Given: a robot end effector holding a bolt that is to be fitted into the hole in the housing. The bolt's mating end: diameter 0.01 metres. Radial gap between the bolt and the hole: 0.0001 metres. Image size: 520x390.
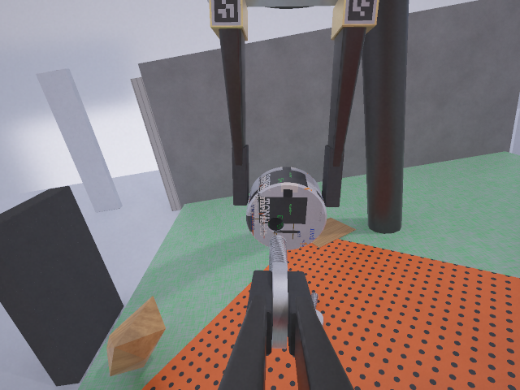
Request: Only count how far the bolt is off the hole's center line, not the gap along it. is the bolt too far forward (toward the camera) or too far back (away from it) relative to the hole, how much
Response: too far back, 2.5 mm
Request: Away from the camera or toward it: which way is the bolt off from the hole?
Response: away
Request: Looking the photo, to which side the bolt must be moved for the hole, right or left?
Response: Left
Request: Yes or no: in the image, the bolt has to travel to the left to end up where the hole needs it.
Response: Yes
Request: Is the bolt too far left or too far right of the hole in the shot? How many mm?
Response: Right, 1.1 mm
